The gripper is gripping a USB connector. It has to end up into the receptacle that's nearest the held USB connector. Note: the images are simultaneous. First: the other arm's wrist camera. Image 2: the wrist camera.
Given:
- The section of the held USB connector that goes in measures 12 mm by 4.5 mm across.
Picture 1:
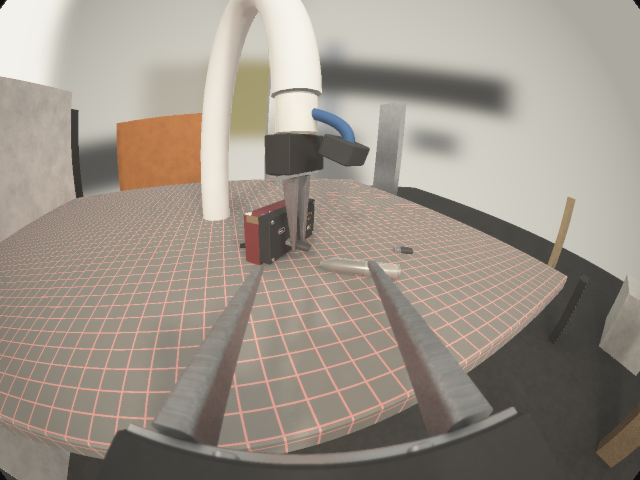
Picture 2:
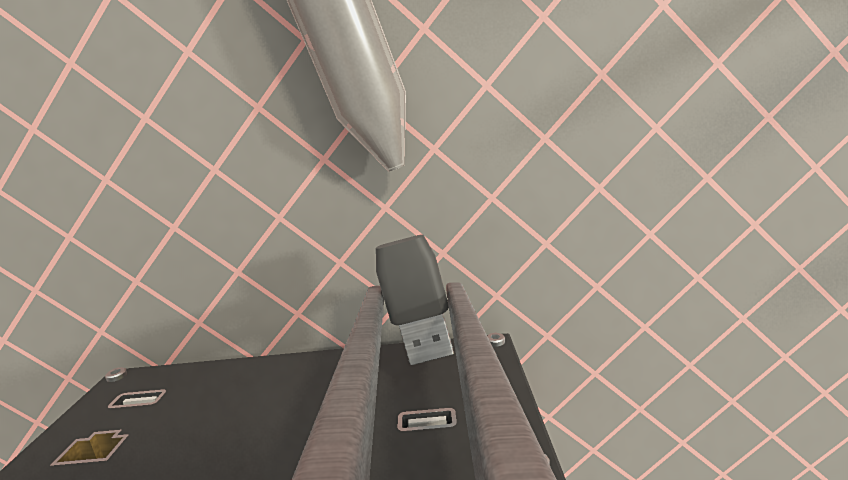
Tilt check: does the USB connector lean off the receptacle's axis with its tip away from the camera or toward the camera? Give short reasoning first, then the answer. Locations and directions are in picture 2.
If it were straight, the USB connector would be seen about 58° from end-on
It's seen about 68° from end-on
Its tail end leans 68 - 58 = 10° away from the camera, so its tip points toward the camera
So: Toward

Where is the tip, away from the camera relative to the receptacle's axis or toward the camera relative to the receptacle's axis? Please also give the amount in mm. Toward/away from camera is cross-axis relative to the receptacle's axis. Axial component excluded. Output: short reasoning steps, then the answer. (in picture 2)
Picture 2: tip at [431, 357], receptacle at [426, 419]
Picture 1: tip at [286, 241], receptacle at [281, 230]
Let g be the gap along the axis, d the offset away from picture 2's camera, and s the offset to the right in picture 2
s ≈ 3.0 mm
In picture 2 it looks 15.4 mm out along the axis: 0.78 g + 0.62 d - 0.01 s = 15.4
In picture 1 it looks 12.2 mm across the axis (down is positive): 0.9 d + 0.43 s = 12.2
Solving: g = 10.1 mm, d = 12.1 mm
So: Away, 12.1 mm

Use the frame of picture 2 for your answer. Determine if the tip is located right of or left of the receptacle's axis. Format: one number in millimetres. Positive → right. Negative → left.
3.0

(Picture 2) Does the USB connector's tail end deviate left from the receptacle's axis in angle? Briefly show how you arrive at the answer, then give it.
Tip at [431, 357]
30 mm back along its center line: [402, 251]
If it were straight, that would be at [421, 252]
The difference has a component of 18.6 px left
At about 3.92 px/mm, that's 18.6 / 3.92 = 4.7 mm
Its tail end leans asin(4.7 / 30) = 9° that way, so its tip points right
So: Yes

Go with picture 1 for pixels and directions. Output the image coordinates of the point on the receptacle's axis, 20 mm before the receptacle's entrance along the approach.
[294, 233]

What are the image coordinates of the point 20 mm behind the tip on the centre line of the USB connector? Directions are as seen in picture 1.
[300, 245]

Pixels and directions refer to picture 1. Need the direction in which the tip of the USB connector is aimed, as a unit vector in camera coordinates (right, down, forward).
[-0.95, -0.28, 0.15]

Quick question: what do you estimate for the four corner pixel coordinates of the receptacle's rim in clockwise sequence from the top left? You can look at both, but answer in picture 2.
[402, 414], [451, 410], [452, 423], [401, 428]

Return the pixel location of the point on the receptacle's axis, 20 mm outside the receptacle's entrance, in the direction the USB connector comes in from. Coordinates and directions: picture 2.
[419, 349]

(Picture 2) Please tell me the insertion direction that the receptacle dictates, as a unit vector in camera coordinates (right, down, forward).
[0.09, 0.95, 0.30]

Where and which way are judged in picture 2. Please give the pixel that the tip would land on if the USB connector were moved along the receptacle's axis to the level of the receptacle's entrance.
[435, 389]

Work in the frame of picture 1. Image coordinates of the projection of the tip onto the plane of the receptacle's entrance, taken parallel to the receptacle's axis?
[280, 239]

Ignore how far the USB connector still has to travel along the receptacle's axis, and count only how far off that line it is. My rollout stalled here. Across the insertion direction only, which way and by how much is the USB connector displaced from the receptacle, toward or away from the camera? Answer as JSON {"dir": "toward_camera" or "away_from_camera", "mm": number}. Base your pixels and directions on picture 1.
{"dir": "away_from_camera", "mm": 2.8}

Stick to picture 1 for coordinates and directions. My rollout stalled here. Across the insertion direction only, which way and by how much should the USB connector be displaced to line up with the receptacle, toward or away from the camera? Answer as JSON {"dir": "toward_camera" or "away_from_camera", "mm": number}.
{"dir": "toward_camera", "mm": 2.8}
